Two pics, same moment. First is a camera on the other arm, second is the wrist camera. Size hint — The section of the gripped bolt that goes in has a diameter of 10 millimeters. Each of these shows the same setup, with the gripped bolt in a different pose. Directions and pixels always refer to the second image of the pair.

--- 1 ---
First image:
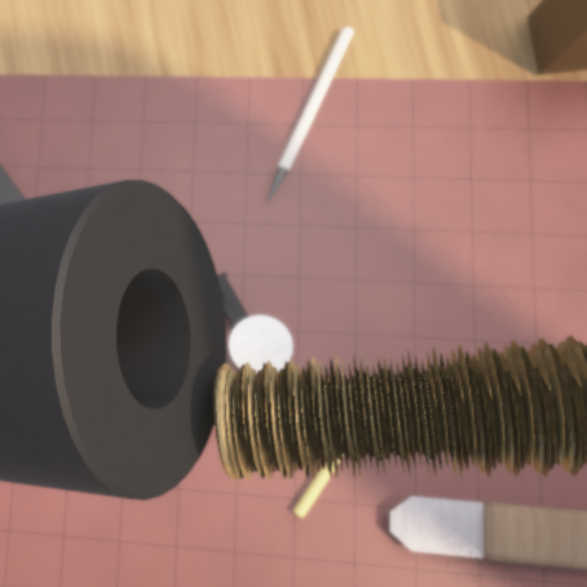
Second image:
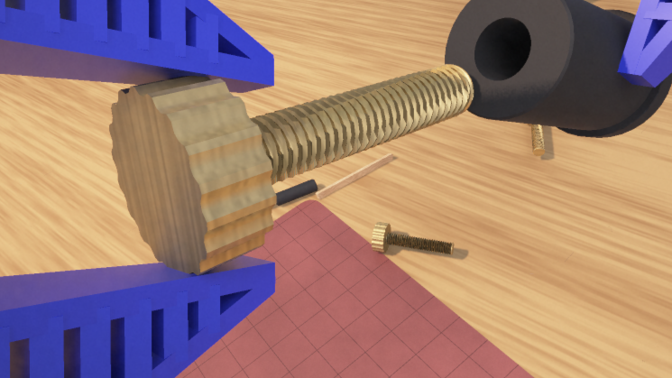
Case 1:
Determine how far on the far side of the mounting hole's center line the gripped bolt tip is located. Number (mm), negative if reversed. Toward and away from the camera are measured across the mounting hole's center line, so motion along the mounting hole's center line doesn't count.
6.8

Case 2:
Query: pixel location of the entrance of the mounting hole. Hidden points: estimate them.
[501, 49]

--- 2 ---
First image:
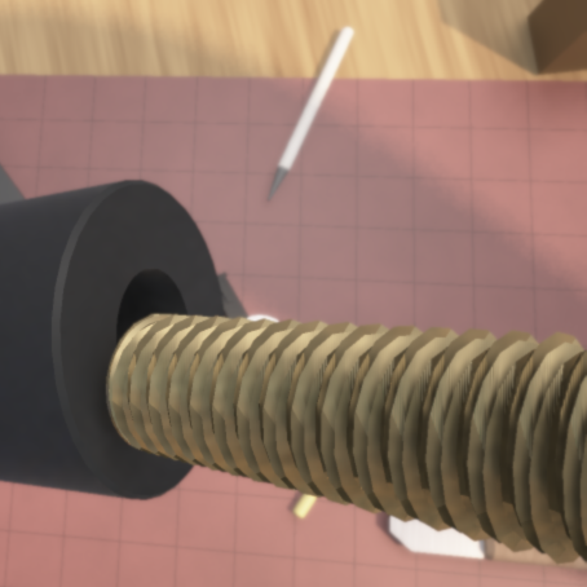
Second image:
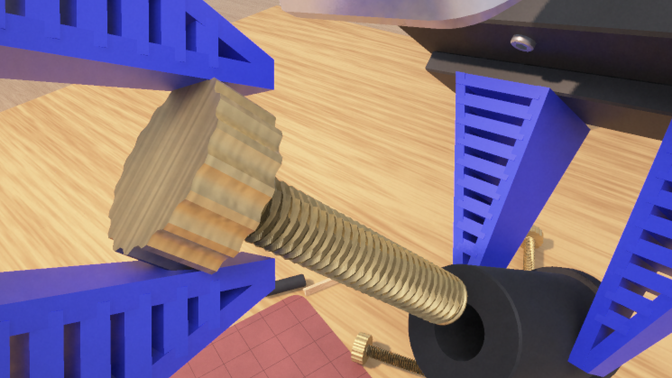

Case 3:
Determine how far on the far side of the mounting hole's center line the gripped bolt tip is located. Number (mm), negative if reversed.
0.5

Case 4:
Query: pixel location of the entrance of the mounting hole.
[458, 330]

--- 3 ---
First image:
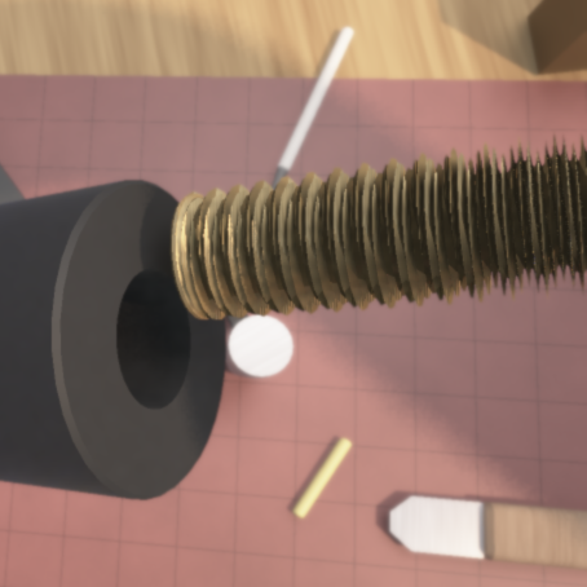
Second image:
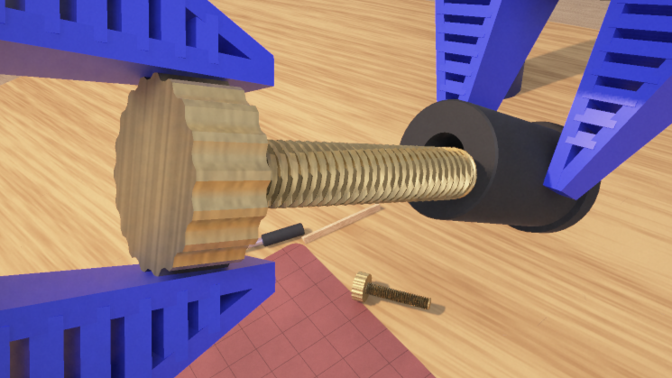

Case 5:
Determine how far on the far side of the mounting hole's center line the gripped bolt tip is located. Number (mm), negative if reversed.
-5.9

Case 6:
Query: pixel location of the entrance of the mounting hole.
[441, 159]
